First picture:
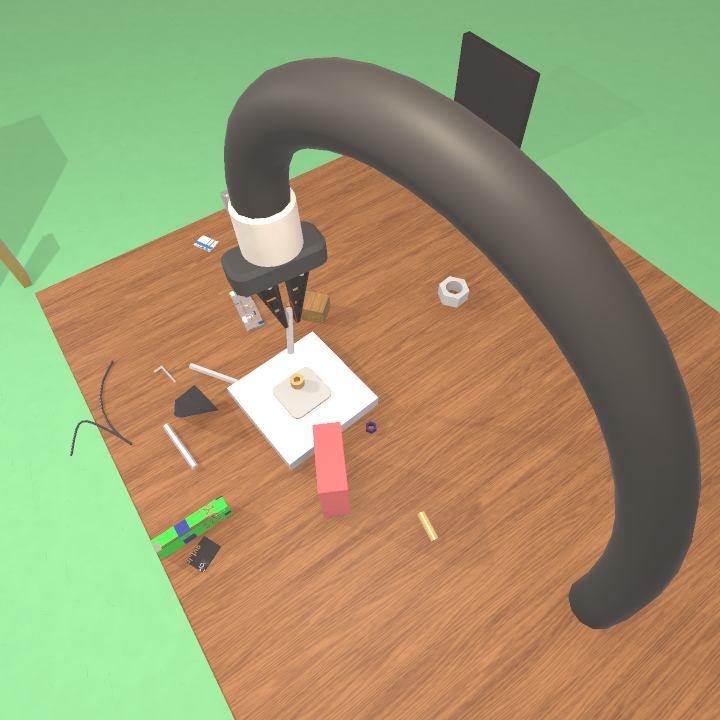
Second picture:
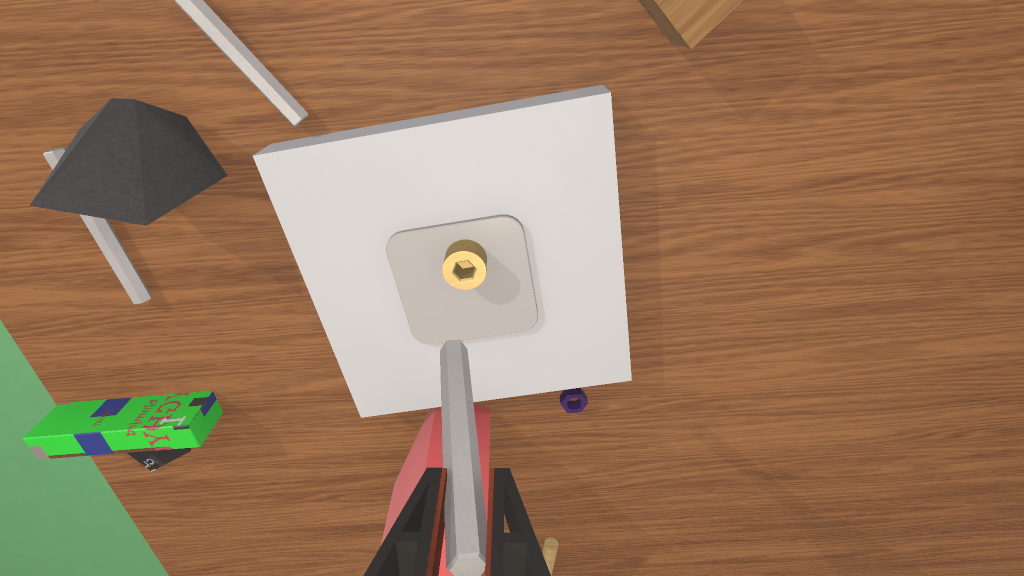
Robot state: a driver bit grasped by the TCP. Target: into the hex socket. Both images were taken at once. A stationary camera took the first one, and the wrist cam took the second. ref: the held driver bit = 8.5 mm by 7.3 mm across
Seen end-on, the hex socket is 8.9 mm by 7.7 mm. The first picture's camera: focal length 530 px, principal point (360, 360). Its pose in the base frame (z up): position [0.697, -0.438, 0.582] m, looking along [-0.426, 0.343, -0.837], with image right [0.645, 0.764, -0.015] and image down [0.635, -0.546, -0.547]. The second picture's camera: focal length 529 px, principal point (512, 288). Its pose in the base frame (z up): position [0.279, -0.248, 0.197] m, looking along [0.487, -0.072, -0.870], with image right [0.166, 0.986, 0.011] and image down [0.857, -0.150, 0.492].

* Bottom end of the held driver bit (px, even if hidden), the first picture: (290, 352)
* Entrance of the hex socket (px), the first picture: (296, 379)
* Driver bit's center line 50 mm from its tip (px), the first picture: (289, 323)
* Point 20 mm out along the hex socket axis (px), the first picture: (295, 370)
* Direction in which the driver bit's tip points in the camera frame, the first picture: [-0.08, 0.62, 0.78]
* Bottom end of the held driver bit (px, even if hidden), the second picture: (453, 349)
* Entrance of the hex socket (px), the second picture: (464, 270)
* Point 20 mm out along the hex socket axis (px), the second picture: (460, 295)
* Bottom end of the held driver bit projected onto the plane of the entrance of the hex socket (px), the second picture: (465, 264)
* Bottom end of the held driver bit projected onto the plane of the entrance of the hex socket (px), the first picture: (296, 377)
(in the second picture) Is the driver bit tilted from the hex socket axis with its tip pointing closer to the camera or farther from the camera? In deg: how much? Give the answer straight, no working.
Farther, 3 degrees
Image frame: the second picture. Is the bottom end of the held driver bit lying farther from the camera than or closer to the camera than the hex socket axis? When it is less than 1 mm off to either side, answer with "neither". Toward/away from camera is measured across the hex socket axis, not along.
Closer
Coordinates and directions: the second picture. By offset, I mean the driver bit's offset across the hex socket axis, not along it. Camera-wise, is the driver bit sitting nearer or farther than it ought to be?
nearer
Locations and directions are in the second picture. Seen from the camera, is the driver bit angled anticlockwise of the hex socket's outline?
No
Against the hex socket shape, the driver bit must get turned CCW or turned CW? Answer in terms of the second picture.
CCW
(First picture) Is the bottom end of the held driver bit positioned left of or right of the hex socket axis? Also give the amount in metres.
Left, 0.0001 m
